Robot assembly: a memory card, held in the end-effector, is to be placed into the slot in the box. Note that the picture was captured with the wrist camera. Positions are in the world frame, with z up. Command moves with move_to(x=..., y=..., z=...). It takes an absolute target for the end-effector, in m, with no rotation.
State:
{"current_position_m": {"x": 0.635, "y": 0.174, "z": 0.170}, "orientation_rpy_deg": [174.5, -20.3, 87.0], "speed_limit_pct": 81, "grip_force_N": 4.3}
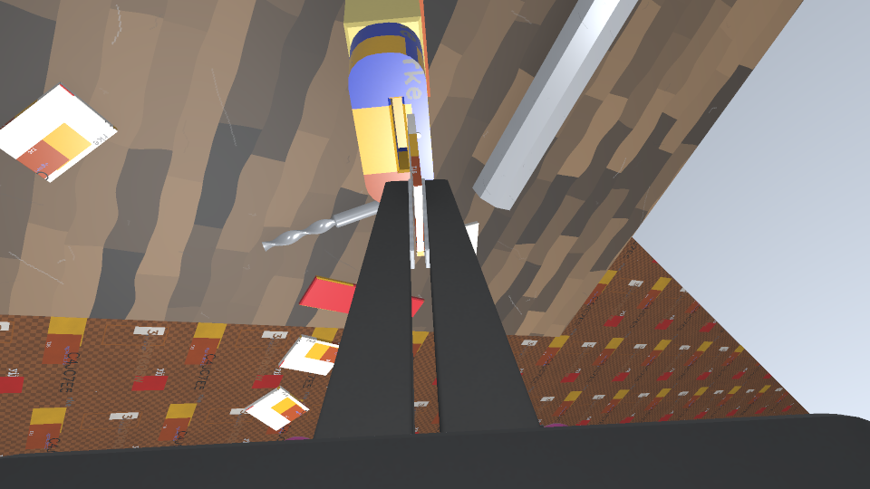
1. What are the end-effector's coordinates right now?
{"x": 0.635, "y": 0.174, "z": 0.170}
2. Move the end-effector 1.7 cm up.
move_to(x=0.635, y=0.174, z=0.187)
